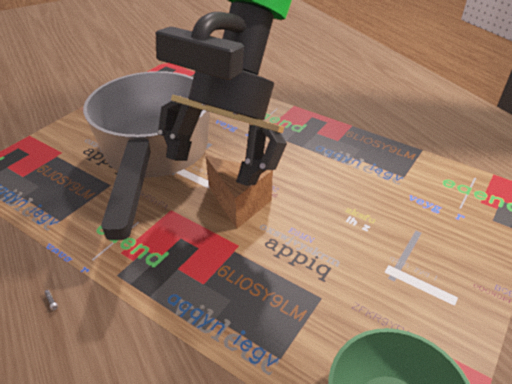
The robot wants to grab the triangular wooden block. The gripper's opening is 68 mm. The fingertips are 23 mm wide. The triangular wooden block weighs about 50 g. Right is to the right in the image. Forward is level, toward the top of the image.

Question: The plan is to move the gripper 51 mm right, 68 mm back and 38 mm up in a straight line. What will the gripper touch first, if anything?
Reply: Nothing
